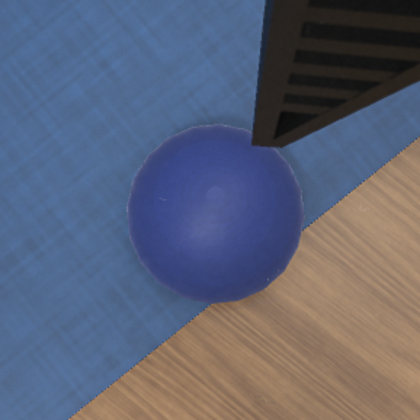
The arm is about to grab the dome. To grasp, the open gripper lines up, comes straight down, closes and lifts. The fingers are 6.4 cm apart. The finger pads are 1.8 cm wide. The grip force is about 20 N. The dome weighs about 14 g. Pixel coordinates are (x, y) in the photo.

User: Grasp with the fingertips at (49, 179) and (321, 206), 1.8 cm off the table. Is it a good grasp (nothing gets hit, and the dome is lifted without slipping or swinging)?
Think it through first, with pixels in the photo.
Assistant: Way in: clear.
The fingers overlap it by 0.5 cm from their tips.
They meet a corner or a slope.
That's too steep for friction to hold.
Answer: No.
